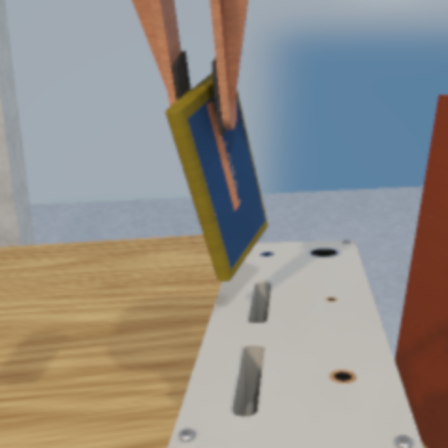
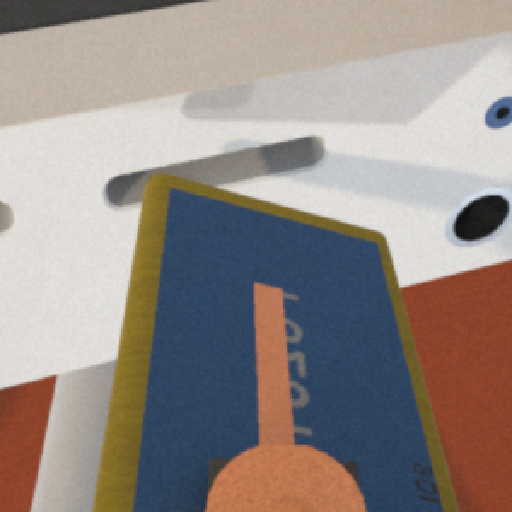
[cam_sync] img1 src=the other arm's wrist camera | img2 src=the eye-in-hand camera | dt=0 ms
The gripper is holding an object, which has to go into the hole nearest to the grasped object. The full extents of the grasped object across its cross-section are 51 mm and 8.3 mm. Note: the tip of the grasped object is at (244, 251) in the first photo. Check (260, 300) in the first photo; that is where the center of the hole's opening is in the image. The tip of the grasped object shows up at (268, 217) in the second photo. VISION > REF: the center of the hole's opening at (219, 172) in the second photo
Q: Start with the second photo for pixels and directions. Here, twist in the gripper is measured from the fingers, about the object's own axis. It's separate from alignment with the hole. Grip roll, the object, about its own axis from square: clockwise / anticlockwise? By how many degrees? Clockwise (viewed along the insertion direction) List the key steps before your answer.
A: Across its tip, its midline runs from (149, 185) to (380, 247)
Square in the fingers, that would run from (145, 215) to (389, 219)
So it's rolled about 17° clockwise
=> 17 degrees clockwise
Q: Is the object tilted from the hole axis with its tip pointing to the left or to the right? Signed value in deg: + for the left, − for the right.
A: -12
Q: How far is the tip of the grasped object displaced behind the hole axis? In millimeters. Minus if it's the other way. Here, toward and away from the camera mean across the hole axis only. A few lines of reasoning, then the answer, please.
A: The second photo: tip at (268, 217), hole at (219, 172)
The first photo: tip at (244, 251), hole at (260, 300)
Let g be the gap along the axis, d the offset away from the second photo's camera, and s the offset to the right in the second photo
s ≈ 5.6 mm
In the second photo it looks 12.2 mm out along the axis: 0.66 g + 0.75 d - 0.02 s = 12.2
In the first photo it looks -7.1 mm across the axis (right is positive): 0.98 d - 0.19 s = -7.1
Solving: g = 25.7 mm, d = -6.2 mm
=> -6.2
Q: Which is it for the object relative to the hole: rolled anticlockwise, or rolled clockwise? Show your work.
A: Across its tip, its midline runs from (149, 185) to (380, 247)
Matched to the hole, that would run from (145, 224) to (390, 211)
So it's rolled about 22° clockwise
=> clockwise
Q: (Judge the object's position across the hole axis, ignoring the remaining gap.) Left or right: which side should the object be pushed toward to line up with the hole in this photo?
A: left
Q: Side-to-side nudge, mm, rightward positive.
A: -5.6 mm
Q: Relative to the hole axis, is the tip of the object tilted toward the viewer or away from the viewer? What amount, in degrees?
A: 12 degrees away
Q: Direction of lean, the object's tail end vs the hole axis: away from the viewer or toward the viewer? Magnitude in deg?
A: 12 degrees toward
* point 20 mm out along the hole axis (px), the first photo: (258, 263)
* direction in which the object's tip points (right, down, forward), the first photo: [0.26, 0.78, 0.57]
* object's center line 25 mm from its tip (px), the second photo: (273, 298)
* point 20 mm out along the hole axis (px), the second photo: (244, 230)
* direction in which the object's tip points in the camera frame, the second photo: [-0.03, -0.52, 0.85]
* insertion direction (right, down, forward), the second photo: [-0.29, -0.61, 0.74]
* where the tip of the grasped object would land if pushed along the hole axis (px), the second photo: (234, 143)
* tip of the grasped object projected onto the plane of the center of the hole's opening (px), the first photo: (246, 297)
